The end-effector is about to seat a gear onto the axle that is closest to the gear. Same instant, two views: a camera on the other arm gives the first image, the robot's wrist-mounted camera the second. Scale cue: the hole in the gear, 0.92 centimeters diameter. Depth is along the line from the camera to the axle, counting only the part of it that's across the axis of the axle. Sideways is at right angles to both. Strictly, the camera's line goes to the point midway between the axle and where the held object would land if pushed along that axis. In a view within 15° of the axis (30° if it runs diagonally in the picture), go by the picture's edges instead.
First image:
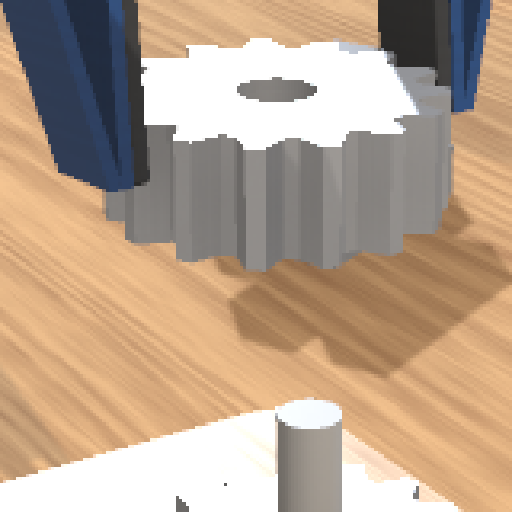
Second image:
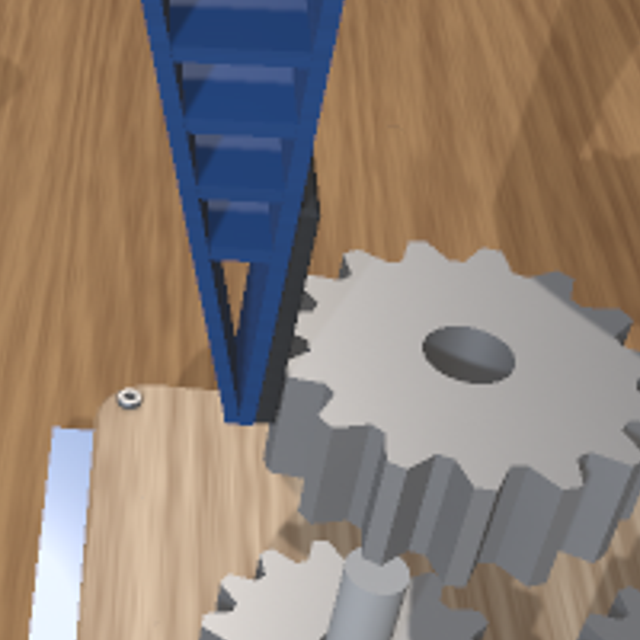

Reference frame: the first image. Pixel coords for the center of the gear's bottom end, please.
(276, 204)
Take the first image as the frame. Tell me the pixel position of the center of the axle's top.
(310, 413)
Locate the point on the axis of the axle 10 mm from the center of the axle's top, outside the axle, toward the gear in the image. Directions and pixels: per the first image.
(310, 335)
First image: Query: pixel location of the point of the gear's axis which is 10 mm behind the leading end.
(276, 121)
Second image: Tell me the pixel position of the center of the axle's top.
(377, 570)
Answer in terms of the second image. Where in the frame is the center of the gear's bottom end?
(440, 449)
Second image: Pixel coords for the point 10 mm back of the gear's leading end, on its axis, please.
(460, 381)
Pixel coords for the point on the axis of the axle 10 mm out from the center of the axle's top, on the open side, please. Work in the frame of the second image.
(392, 513)
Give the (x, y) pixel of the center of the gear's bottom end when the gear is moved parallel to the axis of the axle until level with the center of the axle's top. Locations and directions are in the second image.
(396, 599)
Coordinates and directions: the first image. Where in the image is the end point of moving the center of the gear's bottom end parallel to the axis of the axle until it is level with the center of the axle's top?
(276, 403)
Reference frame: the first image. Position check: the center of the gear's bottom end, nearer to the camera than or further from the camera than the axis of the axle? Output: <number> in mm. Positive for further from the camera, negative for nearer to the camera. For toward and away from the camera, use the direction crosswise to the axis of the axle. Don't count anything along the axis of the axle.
2.7
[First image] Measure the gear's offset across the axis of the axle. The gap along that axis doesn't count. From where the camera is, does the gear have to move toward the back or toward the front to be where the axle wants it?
front
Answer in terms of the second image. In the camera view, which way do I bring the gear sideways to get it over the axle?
To the left
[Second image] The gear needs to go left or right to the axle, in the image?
Left
